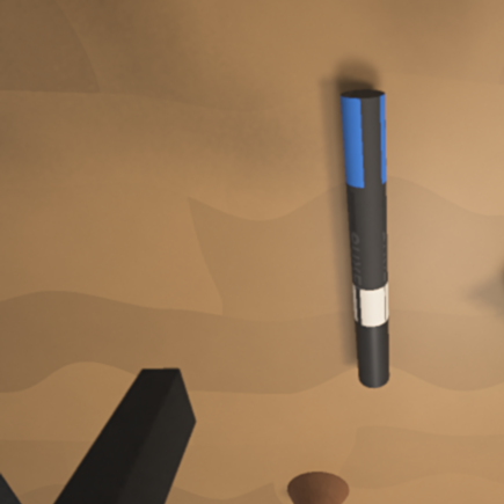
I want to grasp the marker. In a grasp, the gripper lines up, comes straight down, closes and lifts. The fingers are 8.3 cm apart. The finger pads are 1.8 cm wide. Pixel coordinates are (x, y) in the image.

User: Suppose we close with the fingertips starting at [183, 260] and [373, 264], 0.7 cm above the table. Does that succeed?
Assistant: No
